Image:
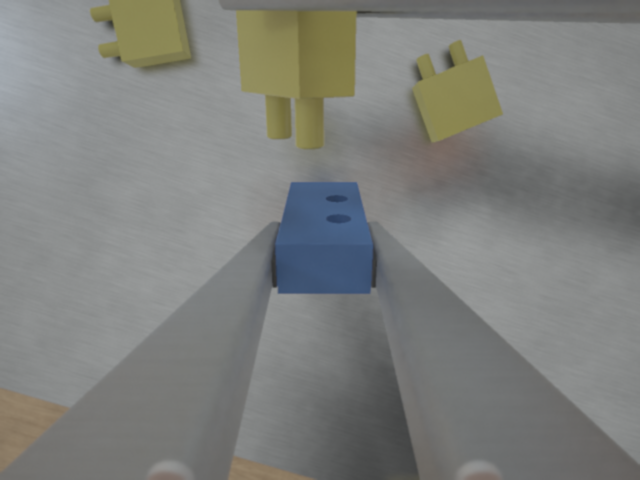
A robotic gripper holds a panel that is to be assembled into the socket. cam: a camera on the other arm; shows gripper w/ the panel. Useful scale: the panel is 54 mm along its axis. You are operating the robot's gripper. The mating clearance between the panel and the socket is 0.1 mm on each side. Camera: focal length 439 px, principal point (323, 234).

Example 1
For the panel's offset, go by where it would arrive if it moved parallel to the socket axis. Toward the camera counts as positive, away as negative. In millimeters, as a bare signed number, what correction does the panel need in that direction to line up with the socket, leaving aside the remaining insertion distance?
-11

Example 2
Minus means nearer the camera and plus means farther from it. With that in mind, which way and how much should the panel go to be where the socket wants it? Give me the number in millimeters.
+11 mm

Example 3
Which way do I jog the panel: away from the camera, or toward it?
away

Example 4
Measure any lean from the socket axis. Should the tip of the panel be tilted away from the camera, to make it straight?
Yes

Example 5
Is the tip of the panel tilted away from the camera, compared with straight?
No

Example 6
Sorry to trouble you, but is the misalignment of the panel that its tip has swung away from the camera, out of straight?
No

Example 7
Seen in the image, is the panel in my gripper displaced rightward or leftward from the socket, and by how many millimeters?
Leftward, 15 mm

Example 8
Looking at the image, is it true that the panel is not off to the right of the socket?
Yes

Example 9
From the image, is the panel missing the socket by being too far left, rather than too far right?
Yes
